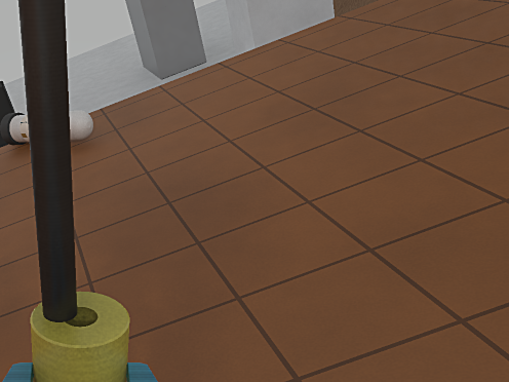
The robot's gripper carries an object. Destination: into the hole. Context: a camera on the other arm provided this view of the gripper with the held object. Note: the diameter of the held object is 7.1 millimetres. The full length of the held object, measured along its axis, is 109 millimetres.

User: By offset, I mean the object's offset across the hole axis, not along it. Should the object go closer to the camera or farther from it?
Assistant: Closer

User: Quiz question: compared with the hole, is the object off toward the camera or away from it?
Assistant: Away from it

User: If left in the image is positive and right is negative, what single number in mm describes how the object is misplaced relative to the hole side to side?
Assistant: +4.1 mm

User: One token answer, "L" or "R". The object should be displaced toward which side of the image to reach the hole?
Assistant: R
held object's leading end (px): (60, 312)
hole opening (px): (80, 316)
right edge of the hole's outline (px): (97, 316)
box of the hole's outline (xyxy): [62, 306, 97, 326]

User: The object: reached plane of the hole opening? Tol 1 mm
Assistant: yes
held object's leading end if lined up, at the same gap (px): (80, 315)
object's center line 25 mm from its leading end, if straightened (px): (57, 199)
